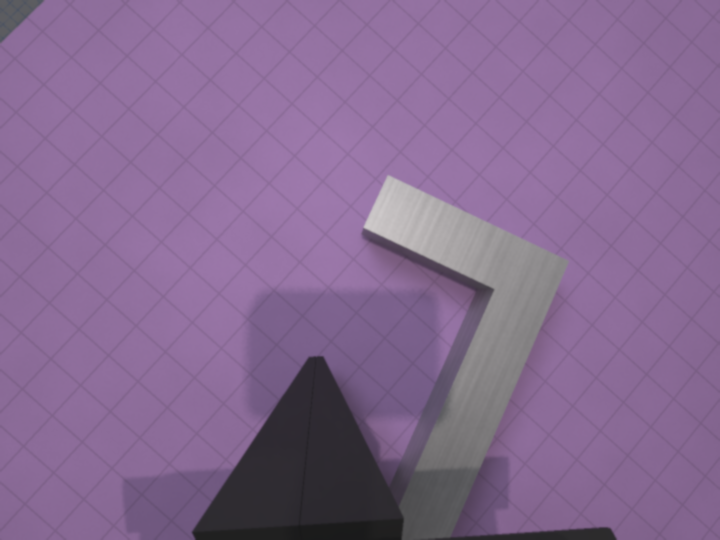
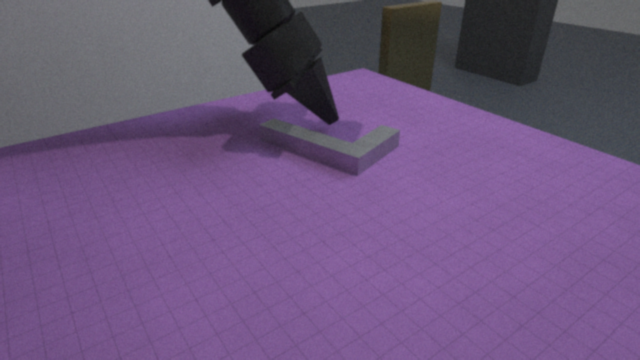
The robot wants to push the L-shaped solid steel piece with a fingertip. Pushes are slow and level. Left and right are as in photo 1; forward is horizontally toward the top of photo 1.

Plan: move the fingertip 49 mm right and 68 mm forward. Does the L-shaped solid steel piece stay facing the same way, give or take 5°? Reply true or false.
false
